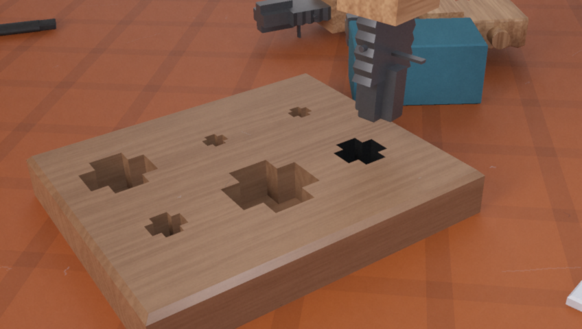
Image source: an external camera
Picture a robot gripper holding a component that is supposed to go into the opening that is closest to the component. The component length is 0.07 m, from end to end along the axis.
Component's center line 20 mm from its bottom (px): (384, 46)
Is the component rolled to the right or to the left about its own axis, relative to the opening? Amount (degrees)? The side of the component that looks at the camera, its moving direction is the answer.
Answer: 16 deg right
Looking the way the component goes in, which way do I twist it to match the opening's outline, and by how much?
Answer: Clockwise, 16°
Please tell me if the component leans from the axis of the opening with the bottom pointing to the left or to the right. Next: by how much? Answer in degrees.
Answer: 3 deg left
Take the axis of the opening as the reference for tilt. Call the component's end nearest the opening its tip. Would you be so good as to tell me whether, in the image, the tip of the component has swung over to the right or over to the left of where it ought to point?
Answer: It has swung 3° over to the left.
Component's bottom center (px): (378, 113)
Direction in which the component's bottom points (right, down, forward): [-0.02, 0.87, 0.50]
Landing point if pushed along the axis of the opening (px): (376, 146)
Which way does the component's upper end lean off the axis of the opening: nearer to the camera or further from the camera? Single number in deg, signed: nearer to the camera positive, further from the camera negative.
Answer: -2
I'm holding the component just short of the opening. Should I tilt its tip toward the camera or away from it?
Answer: Away from the camera.
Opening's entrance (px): (360, 150)
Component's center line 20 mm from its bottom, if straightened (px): (380, 46)
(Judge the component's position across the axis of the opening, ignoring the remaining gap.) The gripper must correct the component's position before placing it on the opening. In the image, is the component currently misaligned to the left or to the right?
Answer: To the right
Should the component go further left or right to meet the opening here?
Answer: left
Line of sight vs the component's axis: 65 deg
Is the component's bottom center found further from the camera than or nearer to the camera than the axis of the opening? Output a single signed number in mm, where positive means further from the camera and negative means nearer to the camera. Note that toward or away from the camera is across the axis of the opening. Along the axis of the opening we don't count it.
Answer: 2.7
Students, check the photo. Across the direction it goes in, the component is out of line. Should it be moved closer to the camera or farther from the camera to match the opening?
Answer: Closer
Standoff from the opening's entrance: 11.0 mm
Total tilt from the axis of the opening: 3 deg
